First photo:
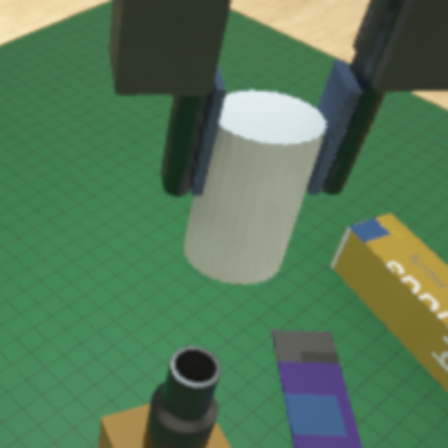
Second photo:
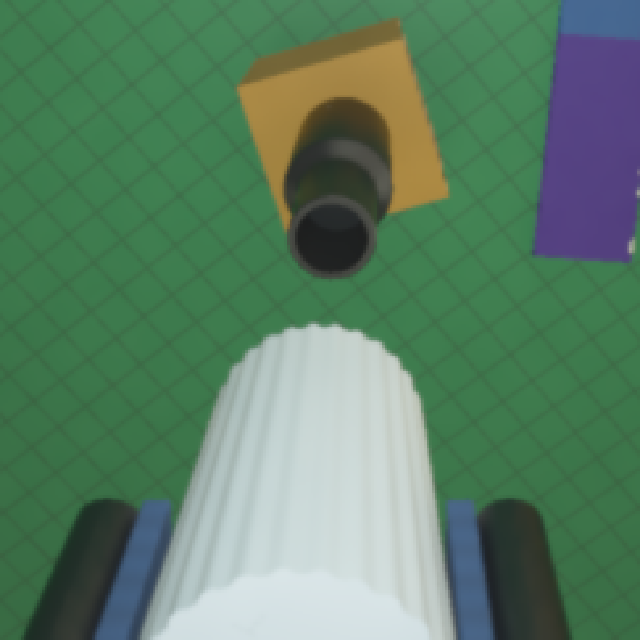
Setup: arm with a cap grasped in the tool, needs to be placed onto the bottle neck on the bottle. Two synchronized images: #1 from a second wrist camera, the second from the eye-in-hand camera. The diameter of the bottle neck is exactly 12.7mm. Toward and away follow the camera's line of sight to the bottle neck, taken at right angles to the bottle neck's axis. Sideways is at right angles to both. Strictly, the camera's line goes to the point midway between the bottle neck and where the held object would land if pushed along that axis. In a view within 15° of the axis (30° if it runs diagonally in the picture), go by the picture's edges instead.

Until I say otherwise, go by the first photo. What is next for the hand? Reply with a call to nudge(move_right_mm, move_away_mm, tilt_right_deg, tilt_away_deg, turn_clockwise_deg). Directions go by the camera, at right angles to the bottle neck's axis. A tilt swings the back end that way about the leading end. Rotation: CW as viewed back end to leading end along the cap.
nudge(-1.0, -0.4, 1, -7, 0)
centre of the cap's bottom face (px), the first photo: [231, 253]
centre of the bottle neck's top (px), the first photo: [195, 366]
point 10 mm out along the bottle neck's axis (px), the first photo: [202, 341]
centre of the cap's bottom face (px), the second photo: [318, 426]
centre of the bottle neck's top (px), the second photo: [331, 238]
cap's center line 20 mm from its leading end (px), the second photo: [304, 596]
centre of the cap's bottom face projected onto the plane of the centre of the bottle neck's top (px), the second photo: [339, 238]
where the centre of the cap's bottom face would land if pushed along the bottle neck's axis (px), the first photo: [199, 365]
